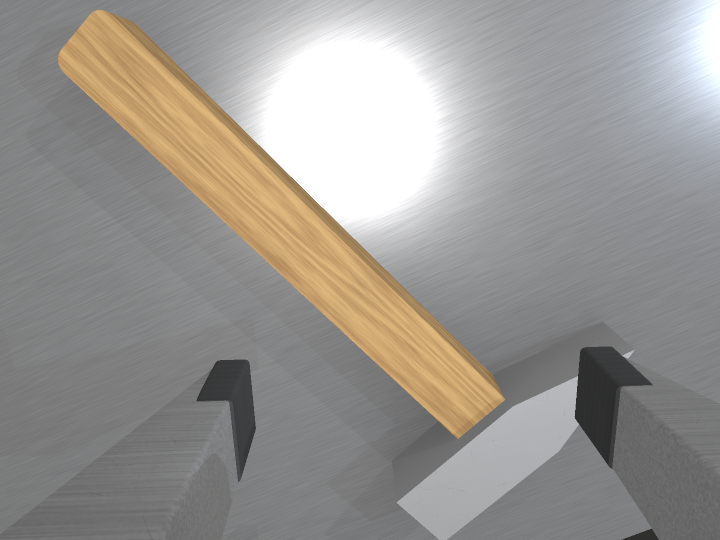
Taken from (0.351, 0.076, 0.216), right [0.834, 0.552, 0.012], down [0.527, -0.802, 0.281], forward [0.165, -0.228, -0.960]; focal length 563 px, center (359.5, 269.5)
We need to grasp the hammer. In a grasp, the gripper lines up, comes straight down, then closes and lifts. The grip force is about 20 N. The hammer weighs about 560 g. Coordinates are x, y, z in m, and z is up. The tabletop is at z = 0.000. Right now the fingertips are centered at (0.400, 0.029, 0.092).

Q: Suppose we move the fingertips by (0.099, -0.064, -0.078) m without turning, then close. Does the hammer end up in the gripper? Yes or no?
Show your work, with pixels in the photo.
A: Open fingertips: (406, 530) and (589, 524)
Their height above the table: 0.015 m
Way in: clear.
The fingers overlap it by 0.013 m from their tips.
They only catch its edge, so the first finger pushes it aside.
Answer: No
